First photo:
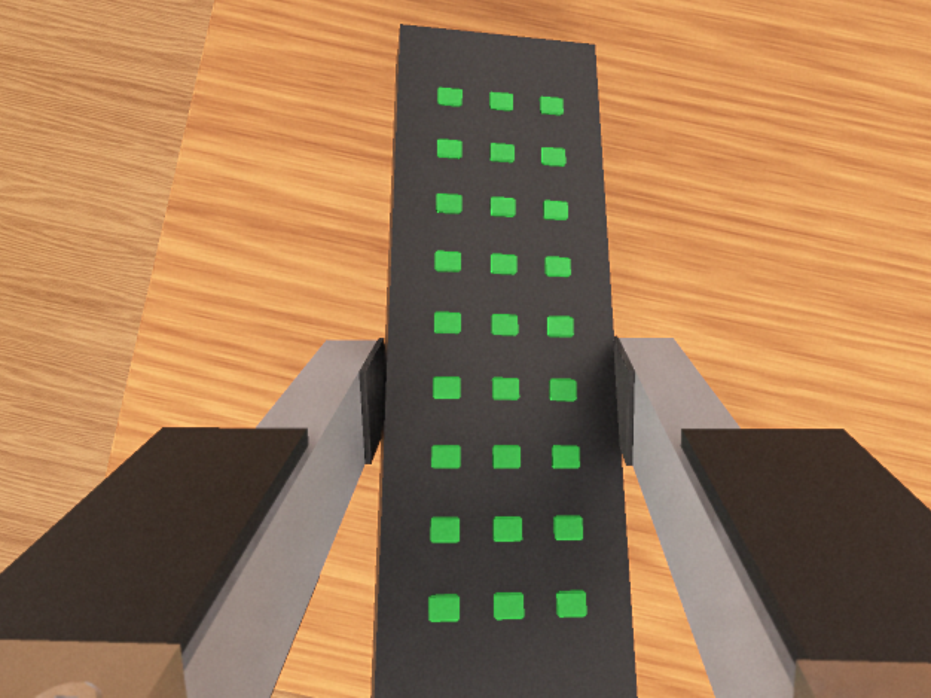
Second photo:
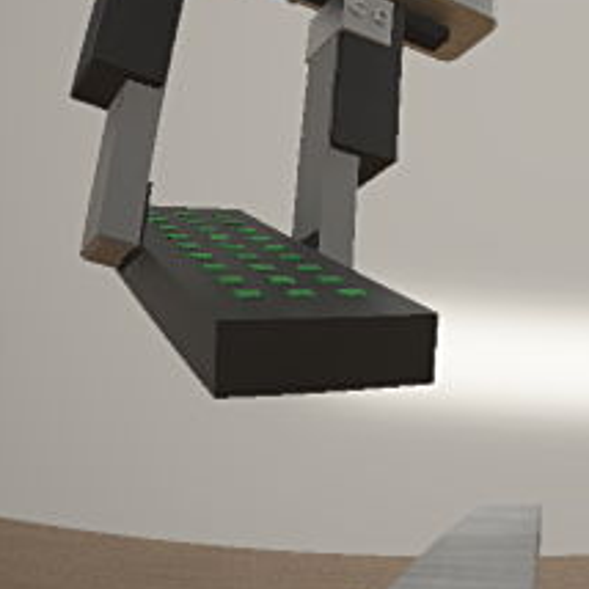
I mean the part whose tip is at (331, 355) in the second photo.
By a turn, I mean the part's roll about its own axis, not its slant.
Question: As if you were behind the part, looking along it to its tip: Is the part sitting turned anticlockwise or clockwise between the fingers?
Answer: Clockwise
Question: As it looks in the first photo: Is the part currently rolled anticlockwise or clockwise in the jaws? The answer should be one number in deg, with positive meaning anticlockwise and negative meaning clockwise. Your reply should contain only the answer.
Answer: -13.3
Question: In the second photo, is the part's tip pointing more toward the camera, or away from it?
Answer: Toward
